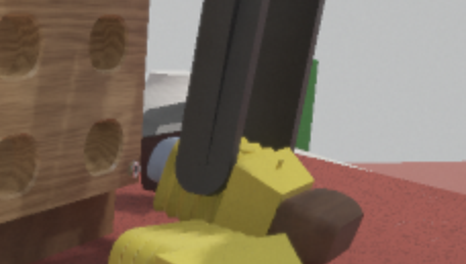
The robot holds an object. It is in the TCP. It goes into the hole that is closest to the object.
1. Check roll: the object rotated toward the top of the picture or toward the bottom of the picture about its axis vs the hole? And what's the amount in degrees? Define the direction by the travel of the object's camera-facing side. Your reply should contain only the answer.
1° up

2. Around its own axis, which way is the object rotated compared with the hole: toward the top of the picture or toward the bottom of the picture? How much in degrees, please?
1° up

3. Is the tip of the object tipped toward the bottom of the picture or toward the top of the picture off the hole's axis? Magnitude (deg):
15° up

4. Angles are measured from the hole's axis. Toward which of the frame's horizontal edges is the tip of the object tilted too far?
Toward the top edge

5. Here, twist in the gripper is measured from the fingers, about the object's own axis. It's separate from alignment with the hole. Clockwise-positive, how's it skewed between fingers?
-14°

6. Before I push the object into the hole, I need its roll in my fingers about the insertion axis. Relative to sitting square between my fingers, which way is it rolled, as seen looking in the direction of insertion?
Counterclockwise

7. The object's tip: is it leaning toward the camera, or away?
toward

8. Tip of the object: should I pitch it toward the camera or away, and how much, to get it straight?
Away, 4°
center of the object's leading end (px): [163, 157]
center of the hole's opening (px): [104, 147]
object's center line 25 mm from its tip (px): [237, 190]
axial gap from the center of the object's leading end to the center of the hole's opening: 21.1 mm
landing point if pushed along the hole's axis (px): [104, 149]
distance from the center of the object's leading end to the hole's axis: 0.6 mm
